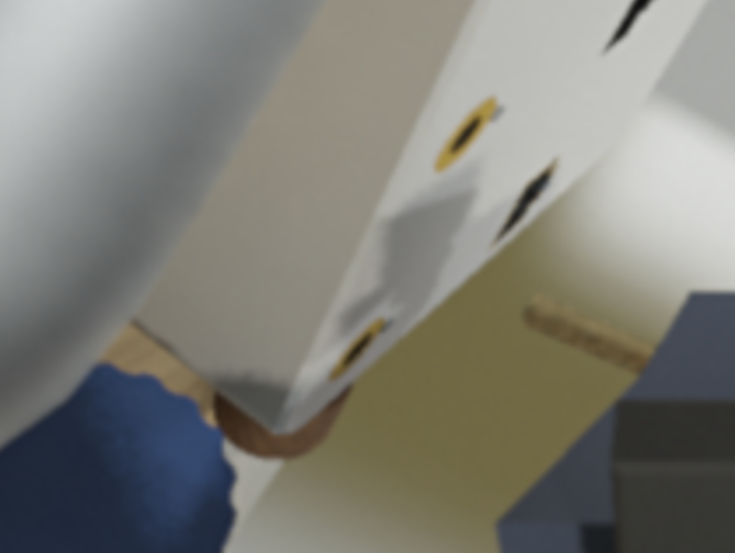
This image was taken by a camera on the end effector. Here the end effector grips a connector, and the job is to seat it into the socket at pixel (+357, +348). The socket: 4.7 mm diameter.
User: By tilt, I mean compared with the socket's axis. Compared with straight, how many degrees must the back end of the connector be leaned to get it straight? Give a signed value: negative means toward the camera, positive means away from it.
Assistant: +23°
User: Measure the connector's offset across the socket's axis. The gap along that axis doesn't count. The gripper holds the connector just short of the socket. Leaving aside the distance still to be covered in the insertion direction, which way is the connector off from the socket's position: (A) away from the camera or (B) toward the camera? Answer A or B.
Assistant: A
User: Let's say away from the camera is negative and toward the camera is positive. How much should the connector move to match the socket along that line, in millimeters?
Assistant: +3 mm
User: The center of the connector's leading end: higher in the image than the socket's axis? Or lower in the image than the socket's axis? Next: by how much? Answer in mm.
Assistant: higher, 15 mm
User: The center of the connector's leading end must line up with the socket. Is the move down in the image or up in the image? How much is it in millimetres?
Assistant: down, 15 mm
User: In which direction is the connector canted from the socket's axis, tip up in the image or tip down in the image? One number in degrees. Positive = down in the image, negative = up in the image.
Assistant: 11
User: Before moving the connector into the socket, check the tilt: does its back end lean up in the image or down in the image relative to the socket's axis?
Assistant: up
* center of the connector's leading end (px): (530, 309)
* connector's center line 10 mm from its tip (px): (602, 340)
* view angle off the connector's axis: 62 degrees
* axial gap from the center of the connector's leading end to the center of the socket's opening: 12 mm
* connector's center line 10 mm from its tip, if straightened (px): (598, 361)
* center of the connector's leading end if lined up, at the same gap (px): (442, 413)
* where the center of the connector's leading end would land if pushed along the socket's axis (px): (449, 247)
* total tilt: 25 degrees
